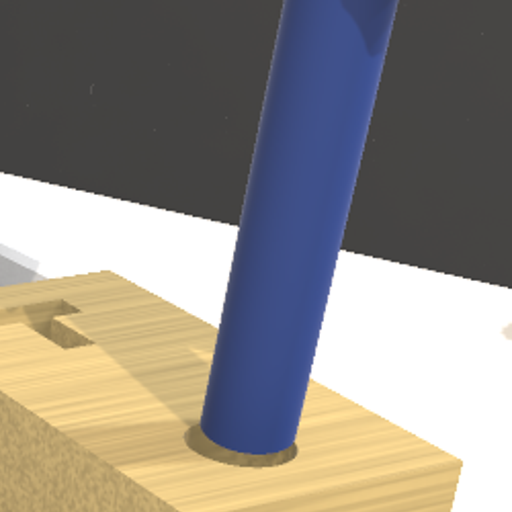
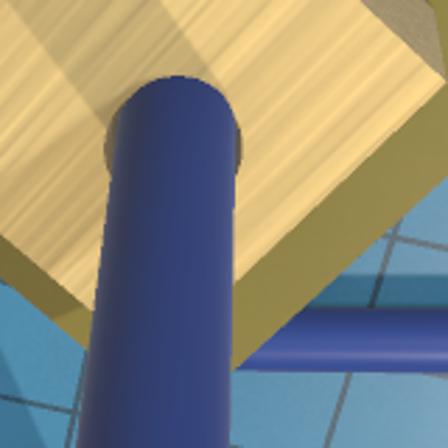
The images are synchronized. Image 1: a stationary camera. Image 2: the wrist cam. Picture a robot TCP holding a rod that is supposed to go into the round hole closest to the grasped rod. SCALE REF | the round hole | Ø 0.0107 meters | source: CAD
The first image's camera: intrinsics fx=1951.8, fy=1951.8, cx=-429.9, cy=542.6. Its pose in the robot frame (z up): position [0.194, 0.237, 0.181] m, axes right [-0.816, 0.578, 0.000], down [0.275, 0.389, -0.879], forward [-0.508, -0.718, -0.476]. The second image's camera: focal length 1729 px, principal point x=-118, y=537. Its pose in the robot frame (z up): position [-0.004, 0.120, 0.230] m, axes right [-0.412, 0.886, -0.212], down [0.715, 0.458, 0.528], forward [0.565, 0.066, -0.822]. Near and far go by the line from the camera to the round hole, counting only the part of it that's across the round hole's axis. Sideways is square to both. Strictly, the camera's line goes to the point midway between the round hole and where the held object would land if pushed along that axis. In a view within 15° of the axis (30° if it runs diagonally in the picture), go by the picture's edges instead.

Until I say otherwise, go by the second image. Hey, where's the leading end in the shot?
x=176, y=130
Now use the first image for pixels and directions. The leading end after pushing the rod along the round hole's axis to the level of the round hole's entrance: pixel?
x=246, y=436
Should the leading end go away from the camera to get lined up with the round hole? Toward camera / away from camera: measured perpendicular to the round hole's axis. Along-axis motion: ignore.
no
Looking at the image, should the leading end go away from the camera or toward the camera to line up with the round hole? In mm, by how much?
toward, 1.8 mm
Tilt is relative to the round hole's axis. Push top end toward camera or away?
away
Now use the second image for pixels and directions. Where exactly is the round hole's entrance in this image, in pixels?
x=172, y=149
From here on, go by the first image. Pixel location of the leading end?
x=247, y=428
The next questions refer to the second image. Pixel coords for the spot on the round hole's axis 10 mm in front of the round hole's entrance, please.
x=162, y=196
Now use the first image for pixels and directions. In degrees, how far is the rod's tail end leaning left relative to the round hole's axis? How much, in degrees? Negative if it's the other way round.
-2
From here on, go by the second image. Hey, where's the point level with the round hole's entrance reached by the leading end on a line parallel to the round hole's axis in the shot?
x=176, y=127
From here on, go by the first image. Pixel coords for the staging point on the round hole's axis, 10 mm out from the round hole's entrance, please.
x=257, y=348
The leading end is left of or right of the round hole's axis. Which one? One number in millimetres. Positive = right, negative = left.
0.4
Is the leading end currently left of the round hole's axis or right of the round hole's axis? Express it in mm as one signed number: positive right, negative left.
0.4
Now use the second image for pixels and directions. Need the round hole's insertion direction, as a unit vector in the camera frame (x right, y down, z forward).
[0.21, -0.53, 0.82]
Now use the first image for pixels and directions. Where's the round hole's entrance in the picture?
x=240, y=443
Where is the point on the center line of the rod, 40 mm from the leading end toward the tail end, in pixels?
x=332, y=36
